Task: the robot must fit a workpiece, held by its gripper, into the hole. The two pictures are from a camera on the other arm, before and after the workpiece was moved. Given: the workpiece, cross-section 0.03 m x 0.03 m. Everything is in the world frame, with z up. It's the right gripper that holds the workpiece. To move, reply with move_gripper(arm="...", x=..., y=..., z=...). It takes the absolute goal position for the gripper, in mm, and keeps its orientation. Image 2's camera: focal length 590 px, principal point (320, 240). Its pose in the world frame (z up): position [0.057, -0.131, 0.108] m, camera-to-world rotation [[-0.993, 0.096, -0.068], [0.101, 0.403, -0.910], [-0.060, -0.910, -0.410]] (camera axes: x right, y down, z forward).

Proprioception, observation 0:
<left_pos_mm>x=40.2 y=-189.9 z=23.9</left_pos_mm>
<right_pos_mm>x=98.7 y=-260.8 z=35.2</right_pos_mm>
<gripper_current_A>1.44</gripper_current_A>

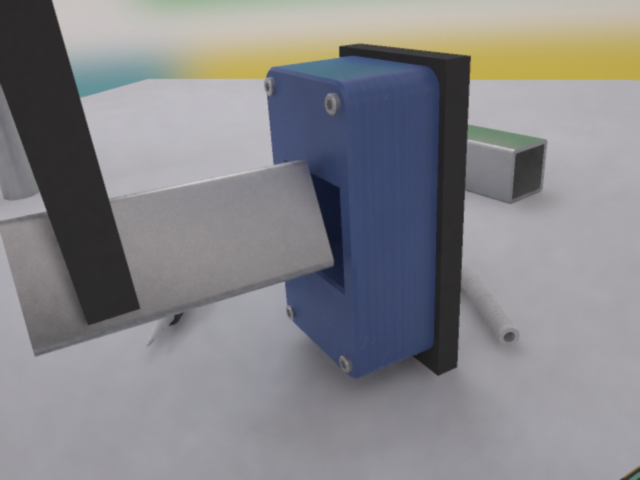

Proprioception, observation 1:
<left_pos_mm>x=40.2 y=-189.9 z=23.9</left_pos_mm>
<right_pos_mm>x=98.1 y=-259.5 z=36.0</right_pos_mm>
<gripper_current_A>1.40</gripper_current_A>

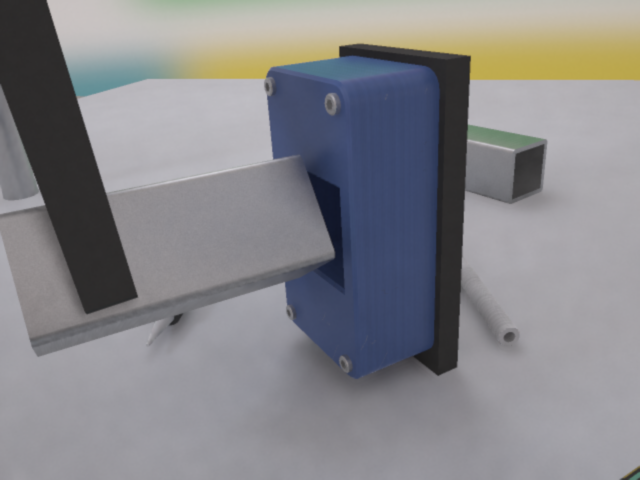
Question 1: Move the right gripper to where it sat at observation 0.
move_gripper(arm="right", x=98.7, y=-260.8, z=35.2)
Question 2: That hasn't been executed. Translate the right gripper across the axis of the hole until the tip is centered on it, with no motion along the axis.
move_gripper(arm="right", x=97.9, y=-259.1, z=33.4)
